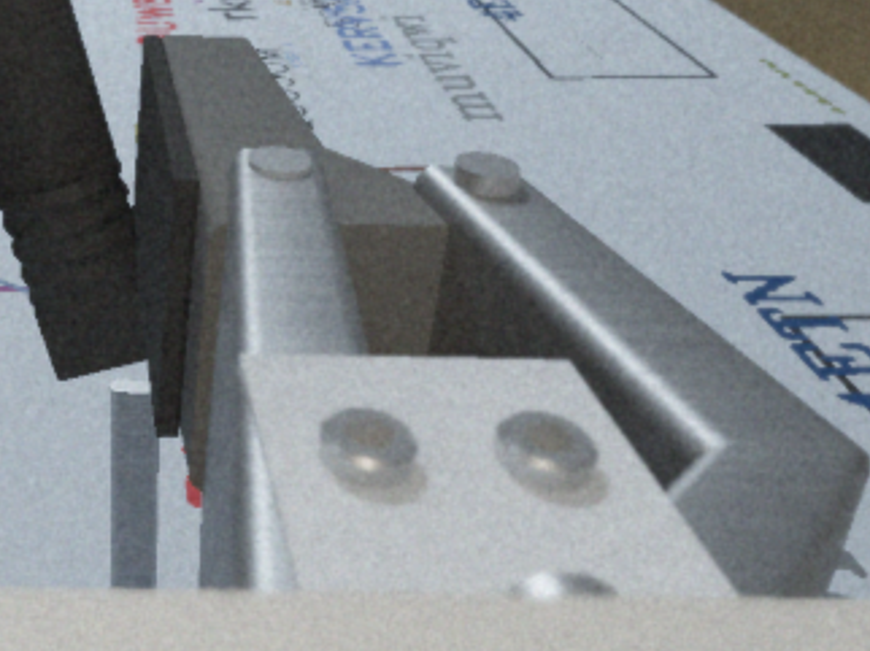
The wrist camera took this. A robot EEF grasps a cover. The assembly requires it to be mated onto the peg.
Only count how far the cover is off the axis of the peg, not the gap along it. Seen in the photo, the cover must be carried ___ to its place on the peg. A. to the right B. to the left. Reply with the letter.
A
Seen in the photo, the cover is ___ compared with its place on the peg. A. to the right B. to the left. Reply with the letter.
B
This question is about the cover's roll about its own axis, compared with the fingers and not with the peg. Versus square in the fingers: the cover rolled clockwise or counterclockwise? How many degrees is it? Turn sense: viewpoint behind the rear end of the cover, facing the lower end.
0°
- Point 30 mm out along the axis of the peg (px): [137, 156]
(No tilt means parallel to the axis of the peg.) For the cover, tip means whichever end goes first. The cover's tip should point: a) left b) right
a
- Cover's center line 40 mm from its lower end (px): [5, 22]
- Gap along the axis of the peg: 7.2 mm
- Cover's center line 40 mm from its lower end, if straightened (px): [110, 10]
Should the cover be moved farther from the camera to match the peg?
Yes
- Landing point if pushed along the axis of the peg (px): [111, 398]
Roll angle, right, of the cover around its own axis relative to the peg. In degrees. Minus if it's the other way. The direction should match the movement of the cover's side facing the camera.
6
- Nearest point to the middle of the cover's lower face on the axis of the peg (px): [135, 335]
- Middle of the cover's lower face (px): [111, 347]
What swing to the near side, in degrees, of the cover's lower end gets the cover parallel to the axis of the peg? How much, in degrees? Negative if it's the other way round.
-1
